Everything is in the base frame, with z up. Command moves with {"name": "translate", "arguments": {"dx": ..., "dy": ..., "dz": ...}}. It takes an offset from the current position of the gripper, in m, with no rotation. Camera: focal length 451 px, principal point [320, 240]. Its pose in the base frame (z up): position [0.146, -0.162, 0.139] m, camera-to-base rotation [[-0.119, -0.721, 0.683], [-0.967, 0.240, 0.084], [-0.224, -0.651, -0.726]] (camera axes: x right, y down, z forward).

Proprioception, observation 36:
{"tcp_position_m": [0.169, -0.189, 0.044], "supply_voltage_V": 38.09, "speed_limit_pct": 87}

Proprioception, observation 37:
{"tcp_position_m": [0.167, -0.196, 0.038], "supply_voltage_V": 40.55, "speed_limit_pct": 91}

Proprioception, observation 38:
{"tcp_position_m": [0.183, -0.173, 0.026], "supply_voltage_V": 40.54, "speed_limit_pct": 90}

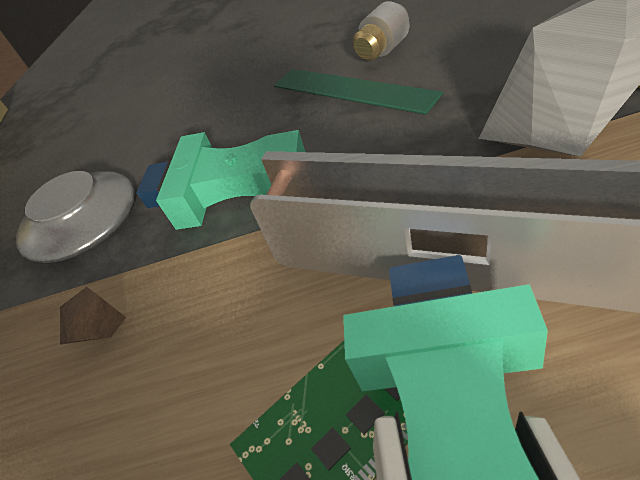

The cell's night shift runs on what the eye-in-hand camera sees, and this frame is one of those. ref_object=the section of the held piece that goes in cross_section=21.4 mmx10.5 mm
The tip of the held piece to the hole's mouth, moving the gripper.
{"name": "translate", "arguments": {"dx": 0.002, "dy": -0.007, "dz": 0.007}}

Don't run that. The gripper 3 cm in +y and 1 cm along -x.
{"name": "translate", "arguments": {"dx": -0.010, "dy": 0.030, "dz": 0.000}}

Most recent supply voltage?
40.54 V
